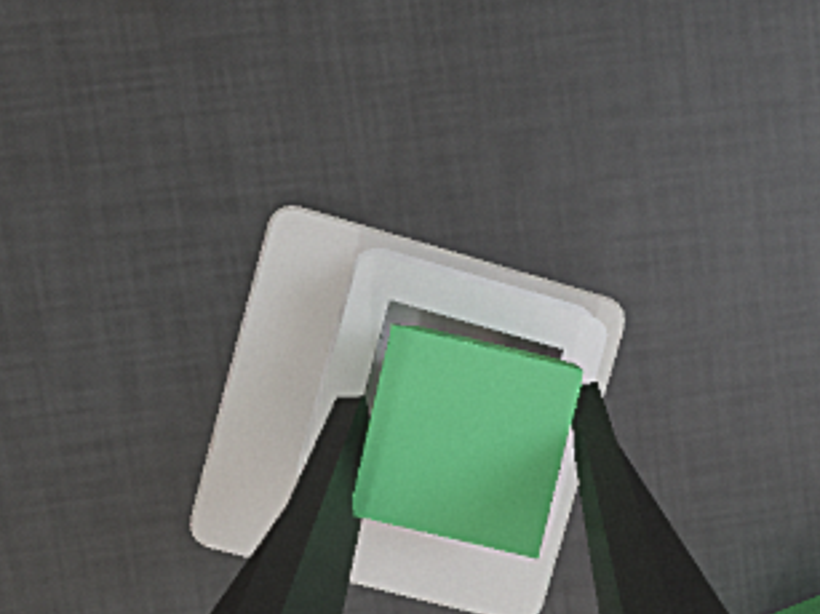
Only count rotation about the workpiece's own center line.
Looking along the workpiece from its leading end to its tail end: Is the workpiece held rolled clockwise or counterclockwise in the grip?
Counterclockwise
